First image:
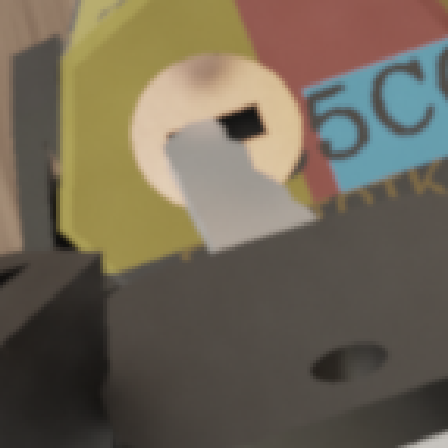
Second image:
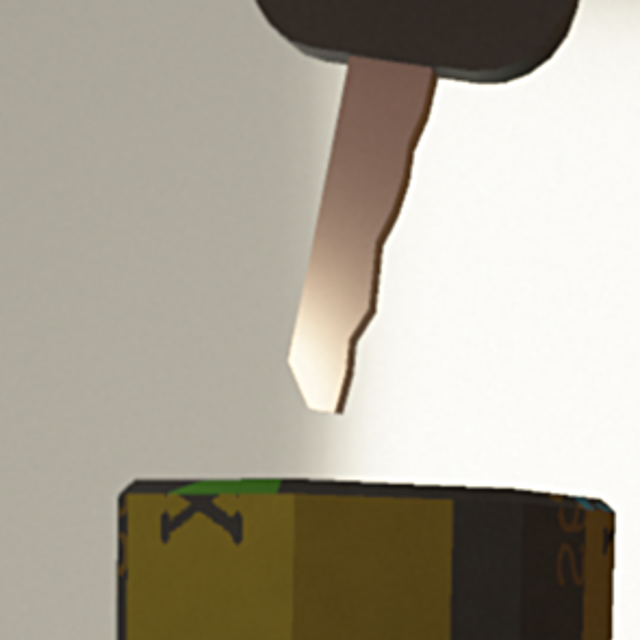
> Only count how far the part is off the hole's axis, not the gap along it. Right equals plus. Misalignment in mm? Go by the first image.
-1.1 mm

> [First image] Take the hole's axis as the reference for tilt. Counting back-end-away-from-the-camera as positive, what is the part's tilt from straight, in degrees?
-2.8 degrees

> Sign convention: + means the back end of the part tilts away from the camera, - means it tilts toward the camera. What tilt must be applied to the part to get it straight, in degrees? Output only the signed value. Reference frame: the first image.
+2.8

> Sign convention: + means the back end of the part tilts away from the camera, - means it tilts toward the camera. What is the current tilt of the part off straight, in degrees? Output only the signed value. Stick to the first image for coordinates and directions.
-2.8

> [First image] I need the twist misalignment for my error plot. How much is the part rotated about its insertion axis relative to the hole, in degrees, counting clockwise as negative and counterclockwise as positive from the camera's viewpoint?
-7.0°

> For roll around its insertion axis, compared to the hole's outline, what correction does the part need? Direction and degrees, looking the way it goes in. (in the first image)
Counterclockwise 7.0°

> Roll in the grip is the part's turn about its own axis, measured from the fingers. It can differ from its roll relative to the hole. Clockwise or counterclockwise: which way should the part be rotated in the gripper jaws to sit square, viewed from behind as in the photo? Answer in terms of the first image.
Clockwise

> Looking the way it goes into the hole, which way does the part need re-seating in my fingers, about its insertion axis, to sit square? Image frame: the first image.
Clockwise

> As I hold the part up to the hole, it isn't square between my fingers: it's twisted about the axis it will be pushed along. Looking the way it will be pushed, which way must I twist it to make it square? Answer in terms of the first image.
Clockwise

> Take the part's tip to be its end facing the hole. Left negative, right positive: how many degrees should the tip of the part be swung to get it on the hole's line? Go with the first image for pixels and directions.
10.6°

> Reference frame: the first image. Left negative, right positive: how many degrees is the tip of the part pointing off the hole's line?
-10.6°

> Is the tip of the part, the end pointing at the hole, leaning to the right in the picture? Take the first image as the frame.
No

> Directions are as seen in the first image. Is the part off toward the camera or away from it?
toward
